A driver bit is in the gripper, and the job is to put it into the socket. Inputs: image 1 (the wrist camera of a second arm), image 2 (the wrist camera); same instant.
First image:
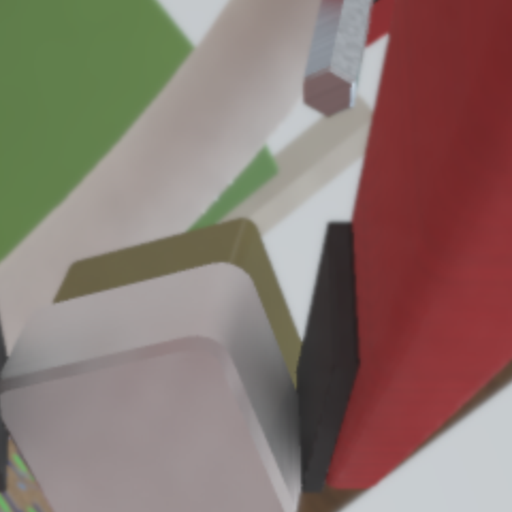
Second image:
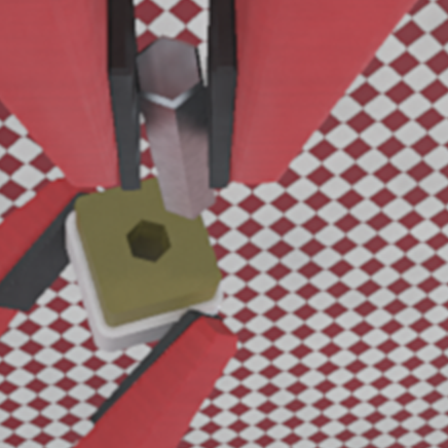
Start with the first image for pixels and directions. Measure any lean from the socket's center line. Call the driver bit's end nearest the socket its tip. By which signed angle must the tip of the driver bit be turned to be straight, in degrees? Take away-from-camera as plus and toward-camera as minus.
-9°
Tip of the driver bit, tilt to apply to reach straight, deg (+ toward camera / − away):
9°
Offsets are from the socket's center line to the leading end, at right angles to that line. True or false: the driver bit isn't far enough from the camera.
True
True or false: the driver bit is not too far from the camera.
True
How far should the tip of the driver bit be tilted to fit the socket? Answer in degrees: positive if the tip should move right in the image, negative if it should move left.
-3°
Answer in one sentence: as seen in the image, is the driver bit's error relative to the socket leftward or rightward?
Its error is rightward.
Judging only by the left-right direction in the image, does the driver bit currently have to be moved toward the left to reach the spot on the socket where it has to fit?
Yes
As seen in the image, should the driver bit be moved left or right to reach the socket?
Left
